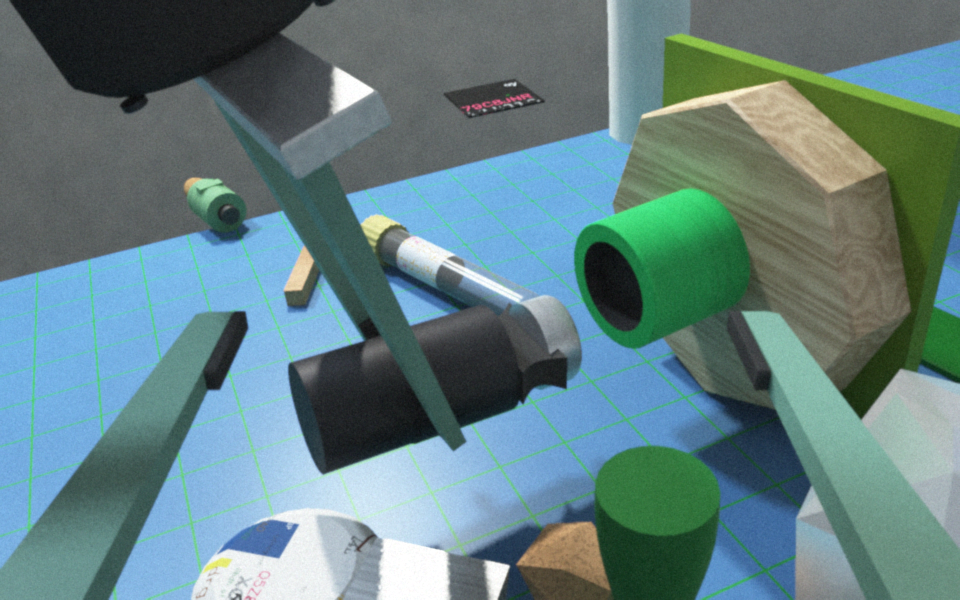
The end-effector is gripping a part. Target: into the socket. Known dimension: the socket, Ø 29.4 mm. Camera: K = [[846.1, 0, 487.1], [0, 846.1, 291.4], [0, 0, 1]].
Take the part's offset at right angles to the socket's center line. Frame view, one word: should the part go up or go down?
up

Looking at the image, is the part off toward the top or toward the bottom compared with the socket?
It's off toward the bottom of the image.

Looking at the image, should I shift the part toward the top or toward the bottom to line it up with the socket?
Shift it toward the top of the image.

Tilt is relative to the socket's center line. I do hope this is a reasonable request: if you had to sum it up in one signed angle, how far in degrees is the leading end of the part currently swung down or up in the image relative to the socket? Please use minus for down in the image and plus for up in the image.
-4.6°

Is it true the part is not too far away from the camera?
No

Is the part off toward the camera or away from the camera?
away from the camera

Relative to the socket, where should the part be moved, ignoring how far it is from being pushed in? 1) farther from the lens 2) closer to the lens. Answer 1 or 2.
2
